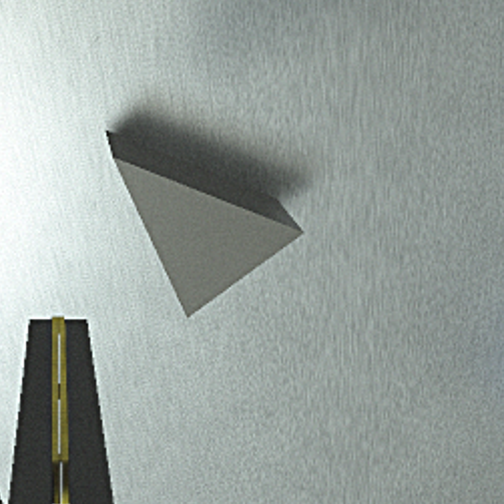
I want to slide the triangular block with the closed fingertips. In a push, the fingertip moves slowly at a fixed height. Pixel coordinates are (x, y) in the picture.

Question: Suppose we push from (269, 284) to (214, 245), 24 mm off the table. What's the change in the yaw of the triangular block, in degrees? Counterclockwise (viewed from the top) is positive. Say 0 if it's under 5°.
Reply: 0
